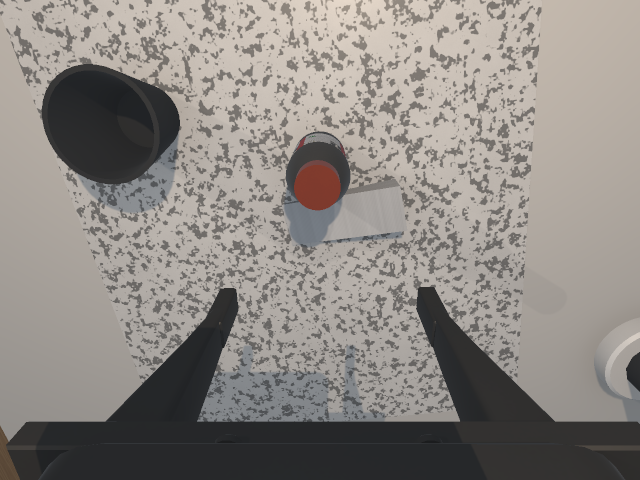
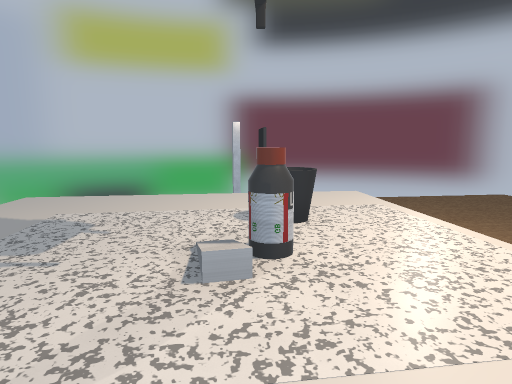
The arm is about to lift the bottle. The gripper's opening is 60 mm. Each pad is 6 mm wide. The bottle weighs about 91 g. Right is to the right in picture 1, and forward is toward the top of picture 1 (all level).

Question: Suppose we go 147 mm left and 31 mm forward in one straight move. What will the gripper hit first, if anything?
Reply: Nothing
